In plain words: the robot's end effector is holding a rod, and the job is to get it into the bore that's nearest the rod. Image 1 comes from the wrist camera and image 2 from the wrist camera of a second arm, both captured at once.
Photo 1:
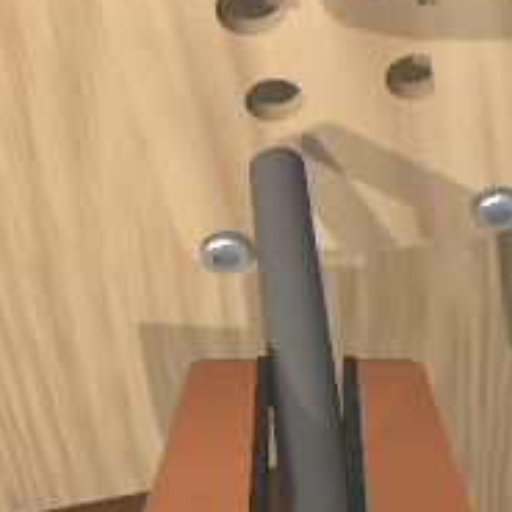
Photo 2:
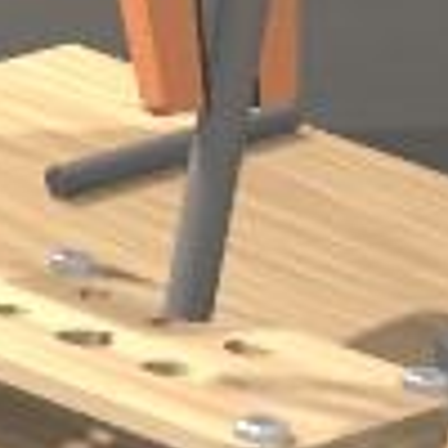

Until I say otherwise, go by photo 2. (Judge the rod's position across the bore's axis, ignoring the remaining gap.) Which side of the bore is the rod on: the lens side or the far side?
the lens side
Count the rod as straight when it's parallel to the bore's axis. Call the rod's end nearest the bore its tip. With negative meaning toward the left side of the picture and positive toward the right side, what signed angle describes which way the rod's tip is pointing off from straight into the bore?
-3°
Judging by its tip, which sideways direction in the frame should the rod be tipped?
Right
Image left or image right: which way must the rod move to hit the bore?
Image left
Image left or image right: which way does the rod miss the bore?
Image right
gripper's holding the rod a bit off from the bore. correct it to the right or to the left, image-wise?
to the left
